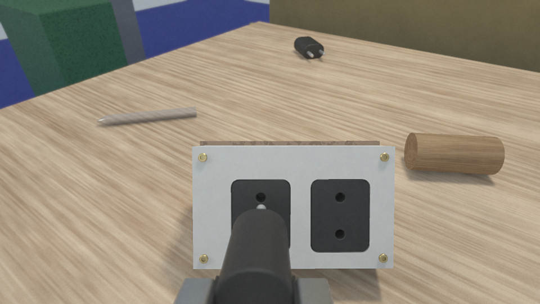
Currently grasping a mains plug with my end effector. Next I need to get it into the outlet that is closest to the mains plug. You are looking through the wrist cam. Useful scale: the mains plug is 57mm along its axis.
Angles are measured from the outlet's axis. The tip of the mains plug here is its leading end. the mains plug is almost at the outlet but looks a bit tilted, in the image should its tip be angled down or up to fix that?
its tip should be angled down.
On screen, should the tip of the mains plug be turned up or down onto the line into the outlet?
down
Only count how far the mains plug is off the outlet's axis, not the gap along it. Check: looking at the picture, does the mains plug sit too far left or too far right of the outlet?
Too far right
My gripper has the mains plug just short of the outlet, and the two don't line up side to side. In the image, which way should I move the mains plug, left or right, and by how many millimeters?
Left, 0.8 mm
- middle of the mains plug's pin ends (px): [261, 228]
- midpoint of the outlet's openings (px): [260, 216]
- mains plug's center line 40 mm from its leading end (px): [257, 283]
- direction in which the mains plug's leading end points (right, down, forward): [0.00, -0.22, 0.98]
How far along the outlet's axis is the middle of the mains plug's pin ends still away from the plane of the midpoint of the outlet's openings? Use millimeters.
Hard to tell from nearly end-on: probably 18 to 35 mm. A look from the side would settle it.
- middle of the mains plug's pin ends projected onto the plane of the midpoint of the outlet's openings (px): [262, 217]
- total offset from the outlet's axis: 1.2 mm
